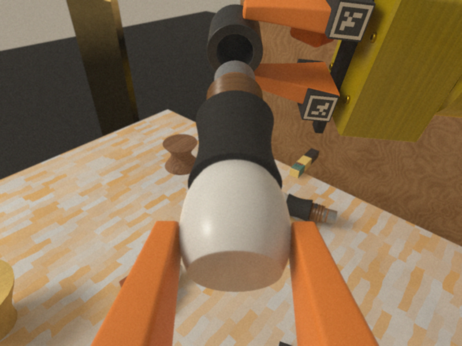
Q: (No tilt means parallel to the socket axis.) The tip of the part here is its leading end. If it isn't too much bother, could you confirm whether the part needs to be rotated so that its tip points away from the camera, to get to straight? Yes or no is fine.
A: Yes
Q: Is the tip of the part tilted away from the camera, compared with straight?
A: No
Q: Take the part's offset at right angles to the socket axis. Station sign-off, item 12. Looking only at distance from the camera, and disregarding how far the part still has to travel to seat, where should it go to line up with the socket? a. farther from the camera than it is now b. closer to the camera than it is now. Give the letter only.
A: b
